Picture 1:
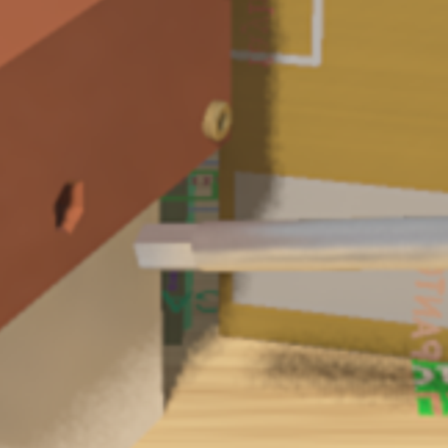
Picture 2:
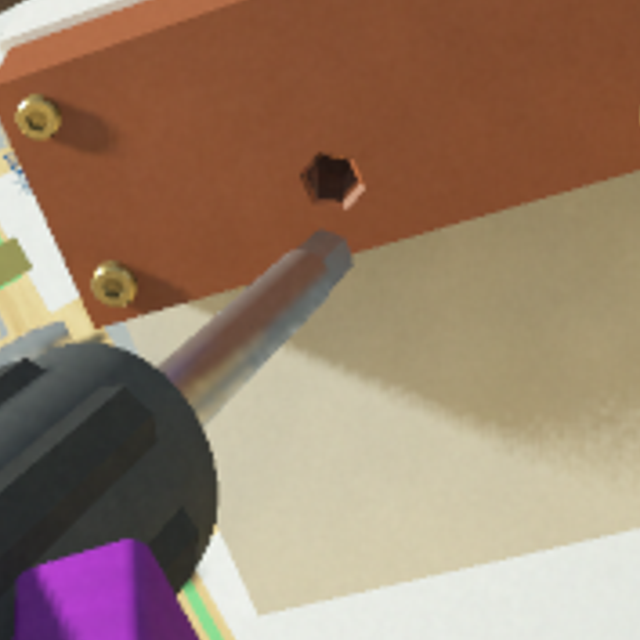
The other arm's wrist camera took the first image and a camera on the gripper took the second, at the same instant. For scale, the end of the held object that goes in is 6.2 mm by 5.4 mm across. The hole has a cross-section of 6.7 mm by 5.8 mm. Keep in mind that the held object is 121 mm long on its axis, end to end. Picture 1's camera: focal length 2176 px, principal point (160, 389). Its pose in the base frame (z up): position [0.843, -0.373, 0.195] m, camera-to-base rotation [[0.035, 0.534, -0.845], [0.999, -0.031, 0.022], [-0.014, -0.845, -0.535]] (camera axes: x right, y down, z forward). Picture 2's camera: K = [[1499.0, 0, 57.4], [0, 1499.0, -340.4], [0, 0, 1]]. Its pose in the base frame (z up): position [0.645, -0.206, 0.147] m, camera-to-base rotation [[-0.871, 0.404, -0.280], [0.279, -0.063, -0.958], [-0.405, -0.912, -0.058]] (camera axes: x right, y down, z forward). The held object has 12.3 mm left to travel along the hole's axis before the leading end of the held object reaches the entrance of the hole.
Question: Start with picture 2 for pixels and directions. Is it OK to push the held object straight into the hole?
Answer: No. Tilt the held object's tail end 14.5 degrees to the right and 13.4 degrees away from the viewer, pivoting on its tip. Turn it 2.2 degrees anticlockwise, as seen from its tail end. Shift the held object 2.7 mm toward the viewer. Then push it straight in.

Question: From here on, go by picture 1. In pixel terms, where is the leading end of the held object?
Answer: (147, 247)

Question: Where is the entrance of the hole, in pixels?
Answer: (68, 206)

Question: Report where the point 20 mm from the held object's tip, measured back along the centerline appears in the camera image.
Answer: (270, 245)

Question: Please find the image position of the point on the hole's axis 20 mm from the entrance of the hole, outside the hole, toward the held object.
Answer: (203, 240)

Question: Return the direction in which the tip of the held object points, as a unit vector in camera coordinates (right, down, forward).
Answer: [-0.76, -0.03, 0.65]

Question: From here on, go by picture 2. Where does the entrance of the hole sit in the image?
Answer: (332, 181)

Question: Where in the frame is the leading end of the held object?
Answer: (328, 255)

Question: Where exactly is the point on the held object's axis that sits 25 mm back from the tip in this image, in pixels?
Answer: (260, 320)

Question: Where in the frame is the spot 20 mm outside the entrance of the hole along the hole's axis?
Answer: (325, 270)

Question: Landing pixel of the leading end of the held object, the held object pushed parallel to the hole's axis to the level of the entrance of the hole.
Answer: (332, 201)

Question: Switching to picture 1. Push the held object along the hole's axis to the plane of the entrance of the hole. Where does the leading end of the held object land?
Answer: (65, 226)

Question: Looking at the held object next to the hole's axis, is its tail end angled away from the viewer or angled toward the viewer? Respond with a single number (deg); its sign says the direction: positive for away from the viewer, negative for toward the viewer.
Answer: -16.0

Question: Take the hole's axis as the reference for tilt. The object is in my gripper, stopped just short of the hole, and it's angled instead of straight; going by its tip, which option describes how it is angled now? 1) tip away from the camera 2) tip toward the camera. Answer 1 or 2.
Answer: 1
